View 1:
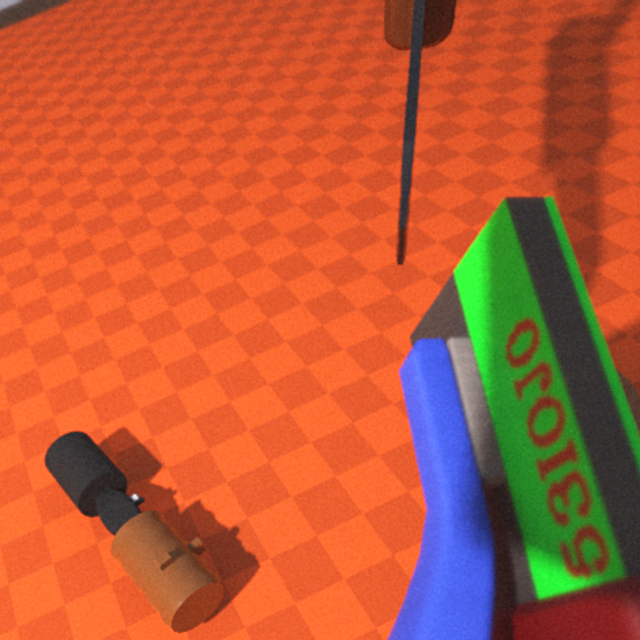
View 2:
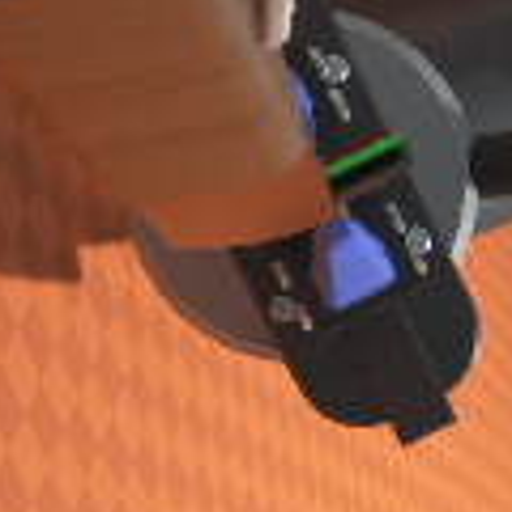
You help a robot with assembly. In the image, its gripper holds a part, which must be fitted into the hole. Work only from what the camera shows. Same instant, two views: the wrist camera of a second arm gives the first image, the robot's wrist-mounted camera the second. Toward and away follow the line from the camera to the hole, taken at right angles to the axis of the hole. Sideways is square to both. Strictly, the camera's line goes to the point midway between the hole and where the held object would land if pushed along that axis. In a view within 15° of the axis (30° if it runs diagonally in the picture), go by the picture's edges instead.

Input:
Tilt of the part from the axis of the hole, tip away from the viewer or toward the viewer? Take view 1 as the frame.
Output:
Toward

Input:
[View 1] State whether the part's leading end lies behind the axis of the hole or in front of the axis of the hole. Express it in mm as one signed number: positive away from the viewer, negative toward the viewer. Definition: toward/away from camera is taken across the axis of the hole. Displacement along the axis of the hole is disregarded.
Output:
9

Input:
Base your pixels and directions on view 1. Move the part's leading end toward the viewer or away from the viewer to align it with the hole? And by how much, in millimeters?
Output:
Toward, 9 mm

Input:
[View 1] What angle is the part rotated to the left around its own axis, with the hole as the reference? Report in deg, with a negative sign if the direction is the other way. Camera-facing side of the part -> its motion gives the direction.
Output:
16
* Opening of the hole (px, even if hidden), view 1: (470, 278)
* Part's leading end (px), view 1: (401, 247)
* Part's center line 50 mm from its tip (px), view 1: (418, 25)
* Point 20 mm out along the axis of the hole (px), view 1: (435, 150)
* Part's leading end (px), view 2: (261, 238)
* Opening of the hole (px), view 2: (326, 189)
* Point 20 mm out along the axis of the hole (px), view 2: (331, 190)
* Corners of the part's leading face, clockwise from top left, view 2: (234, 240), (287, 230), (288, 235), (235, 246)
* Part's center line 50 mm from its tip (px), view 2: (209, 158)
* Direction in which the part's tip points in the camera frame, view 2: [0.13, 0.04, 0.99]
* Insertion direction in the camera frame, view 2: [0.01, -0.17, 0.98]
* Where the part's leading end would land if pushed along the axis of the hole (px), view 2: (261, 235)
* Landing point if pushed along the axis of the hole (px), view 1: (419, 330)

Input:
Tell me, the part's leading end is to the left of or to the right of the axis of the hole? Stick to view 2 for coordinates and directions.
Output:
Left

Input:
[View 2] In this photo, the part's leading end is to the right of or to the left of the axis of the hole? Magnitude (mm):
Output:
Left, 9 mm

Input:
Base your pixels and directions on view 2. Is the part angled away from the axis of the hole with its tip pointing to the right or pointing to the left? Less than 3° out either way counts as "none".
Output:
Right

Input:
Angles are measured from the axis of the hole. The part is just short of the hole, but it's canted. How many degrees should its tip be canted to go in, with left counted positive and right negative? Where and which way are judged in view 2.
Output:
+7°
